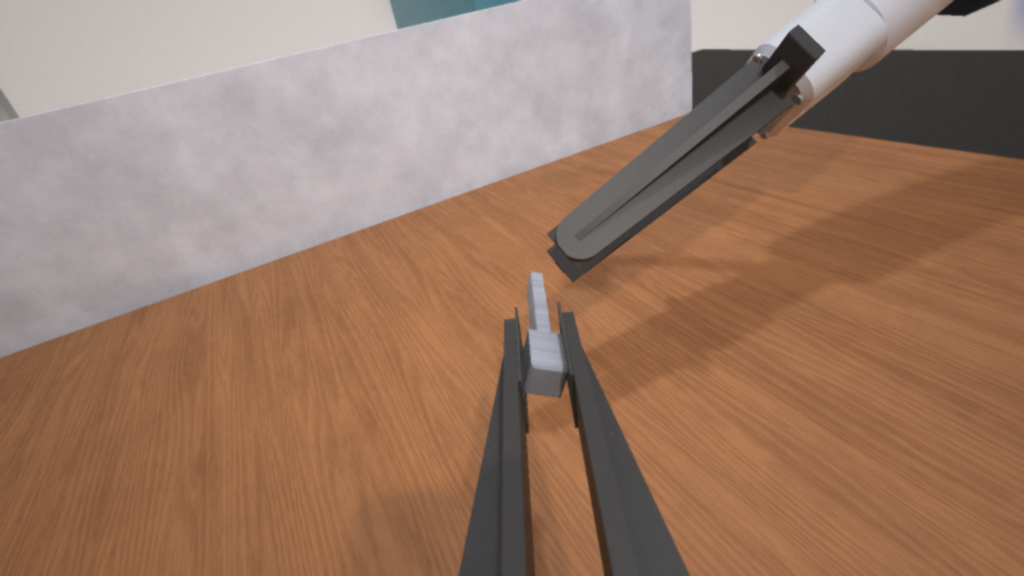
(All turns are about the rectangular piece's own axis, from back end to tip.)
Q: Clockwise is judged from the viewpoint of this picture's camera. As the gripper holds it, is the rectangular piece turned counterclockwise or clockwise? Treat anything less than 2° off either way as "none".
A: Clockwise

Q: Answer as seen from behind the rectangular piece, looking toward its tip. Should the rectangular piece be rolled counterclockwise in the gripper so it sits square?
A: Yes

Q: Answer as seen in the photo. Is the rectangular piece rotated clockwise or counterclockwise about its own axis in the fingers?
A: Clockwise

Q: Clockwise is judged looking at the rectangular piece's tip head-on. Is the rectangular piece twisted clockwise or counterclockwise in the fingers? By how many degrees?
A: 18° counterclockwise
